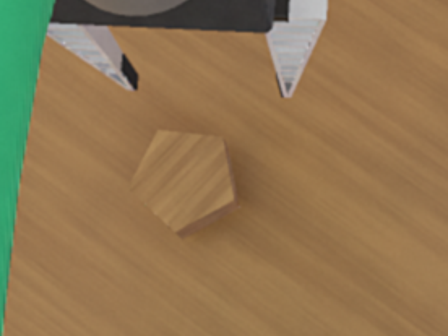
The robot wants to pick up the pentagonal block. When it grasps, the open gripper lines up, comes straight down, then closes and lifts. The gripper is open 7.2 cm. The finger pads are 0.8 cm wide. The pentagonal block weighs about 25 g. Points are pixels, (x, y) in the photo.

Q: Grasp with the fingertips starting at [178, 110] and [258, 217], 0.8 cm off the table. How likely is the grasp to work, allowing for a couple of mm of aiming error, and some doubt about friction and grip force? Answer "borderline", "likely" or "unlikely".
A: borderline
